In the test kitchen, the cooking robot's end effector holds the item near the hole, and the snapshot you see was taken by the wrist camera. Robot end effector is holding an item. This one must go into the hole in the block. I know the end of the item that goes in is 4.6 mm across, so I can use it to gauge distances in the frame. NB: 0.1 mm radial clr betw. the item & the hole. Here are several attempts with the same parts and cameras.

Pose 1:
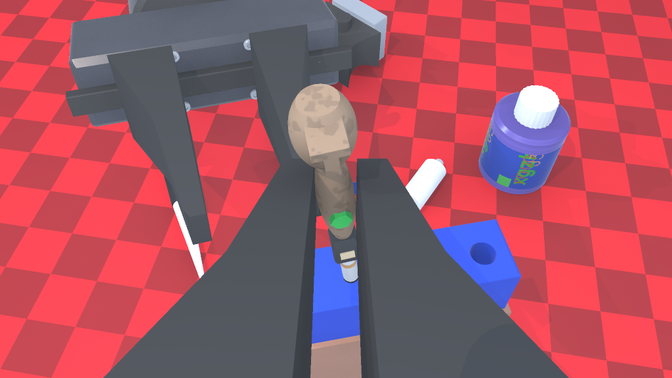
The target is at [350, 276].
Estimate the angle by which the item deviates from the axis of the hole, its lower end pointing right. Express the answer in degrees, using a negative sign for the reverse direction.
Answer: 6
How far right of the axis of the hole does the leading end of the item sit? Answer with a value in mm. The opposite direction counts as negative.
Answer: 0
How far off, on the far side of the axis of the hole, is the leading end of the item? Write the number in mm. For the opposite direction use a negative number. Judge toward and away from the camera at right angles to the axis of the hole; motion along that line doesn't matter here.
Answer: -3
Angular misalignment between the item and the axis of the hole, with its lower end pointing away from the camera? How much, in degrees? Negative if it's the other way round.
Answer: 2
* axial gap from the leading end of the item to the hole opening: 7 mm

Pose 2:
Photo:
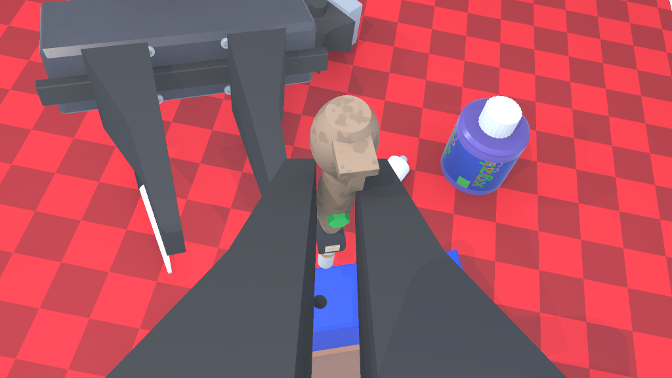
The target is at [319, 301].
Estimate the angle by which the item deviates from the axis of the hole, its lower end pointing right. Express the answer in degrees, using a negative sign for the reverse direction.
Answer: 1
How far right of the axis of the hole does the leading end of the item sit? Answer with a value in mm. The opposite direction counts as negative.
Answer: -1
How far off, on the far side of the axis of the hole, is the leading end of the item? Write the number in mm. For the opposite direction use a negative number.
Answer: 4
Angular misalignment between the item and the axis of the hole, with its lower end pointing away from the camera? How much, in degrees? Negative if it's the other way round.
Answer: 2
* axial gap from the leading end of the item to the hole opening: 23 mm

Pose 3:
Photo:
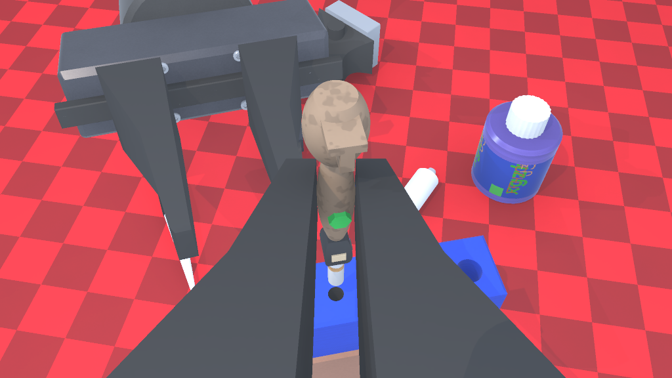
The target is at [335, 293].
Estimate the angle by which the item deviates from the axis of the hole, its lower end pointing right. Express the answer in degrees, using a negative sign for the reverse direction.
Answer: 0
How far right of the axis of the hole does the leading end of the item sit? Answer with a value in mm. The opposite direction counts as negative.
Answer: 0
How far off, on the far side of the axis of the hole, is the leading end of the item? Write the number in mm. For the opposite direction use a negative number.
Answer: 0
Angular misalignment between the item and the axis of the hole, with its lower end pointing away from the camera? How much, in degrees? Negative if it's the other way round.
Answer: 0
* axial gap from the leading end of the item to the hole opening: 9 mm

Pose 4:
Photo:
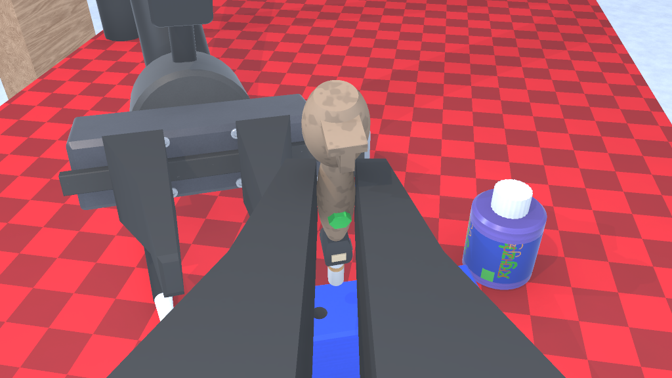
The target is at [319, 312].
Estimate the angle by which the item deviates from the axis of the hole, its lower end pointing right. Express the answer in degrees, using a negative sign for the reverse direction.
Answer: 0
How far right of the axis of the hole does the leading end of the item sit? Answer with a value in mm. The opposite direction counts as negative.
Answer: 5
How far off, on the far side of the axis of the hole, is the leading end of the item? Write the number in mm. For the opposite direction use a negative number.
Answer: 2
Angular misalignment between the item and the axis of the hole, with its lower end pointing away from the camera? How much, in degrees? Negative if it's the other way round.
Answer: 16
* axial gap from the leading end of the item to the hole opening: 12 mm

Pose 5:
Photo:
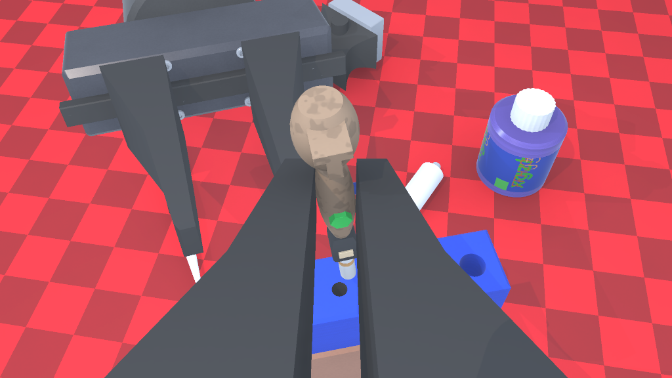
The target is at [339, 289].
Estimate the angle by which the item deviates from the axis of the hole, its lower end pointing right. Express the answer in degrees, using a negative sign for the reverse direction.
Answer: 4
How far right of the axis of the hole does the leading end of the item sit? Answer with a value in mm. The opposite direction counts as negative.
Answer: 3
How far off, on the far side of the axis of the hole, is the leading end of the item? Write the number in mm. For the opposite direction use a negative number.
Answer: 1
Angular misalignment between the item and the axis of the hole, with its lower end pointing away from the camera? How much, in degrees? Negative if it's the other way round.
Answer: 2
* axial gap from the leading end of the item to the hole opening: 9 mm

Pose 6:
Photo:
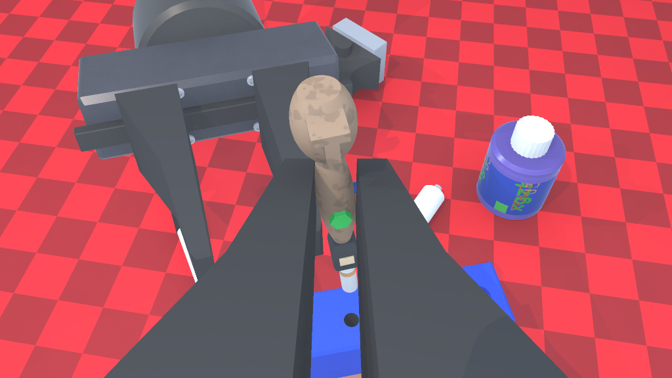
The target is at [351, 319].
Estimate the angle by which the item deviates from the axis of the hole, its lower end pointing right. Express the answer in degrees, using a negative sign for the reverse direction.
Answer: 6
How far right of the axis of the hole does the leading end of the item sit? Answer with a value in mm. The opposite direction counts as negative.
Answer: -1
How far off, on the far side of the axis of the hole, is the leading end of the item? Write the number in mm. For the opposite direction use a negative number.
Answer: 0
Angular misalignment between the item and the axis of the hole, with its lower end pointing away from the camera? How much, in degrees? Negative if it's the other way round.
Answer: -3
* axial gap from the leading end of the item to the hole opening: 22 mm

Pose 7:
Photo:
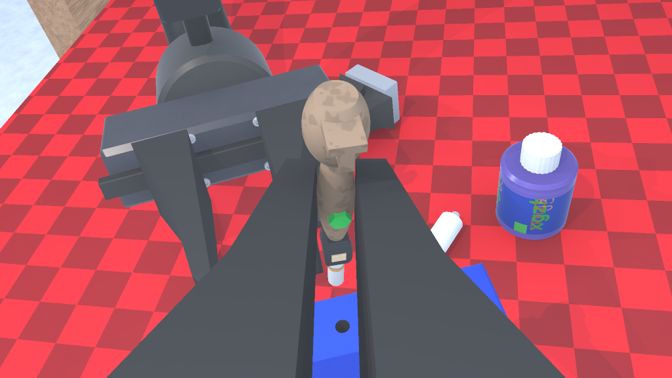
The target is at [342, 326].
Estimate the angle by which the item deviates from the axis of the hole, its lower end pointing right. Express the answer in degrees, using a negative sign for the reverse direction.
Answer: -6
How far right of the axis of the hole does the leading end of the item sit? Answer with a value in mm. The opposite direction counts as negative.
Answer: 1
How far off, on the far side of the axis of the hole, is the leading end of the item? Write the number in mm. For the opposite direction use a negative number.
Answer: 0
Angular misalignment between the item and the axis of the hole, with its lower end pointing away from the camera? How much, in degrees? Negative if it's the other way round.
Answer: 8
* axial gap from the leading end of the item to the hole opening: 27 mm

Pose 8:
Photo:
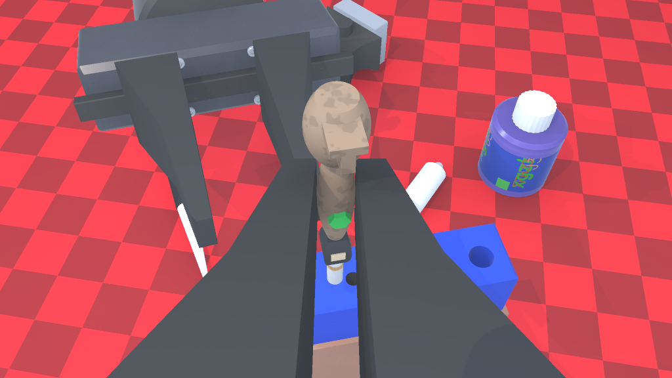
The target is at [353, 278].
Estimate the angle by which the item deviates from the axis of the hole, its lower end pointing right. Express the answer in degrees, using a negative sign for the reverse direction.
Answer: 0
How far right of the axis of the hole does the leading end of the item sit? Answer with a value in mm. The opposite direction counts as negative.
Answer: -6
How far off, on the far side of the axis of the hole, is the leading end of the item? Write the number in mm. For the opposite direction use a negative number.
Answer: -6
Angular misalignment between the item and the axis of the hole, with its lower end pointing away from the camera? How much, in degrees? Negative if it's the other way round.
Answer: 1
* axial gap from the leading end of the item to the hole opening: 12 mm
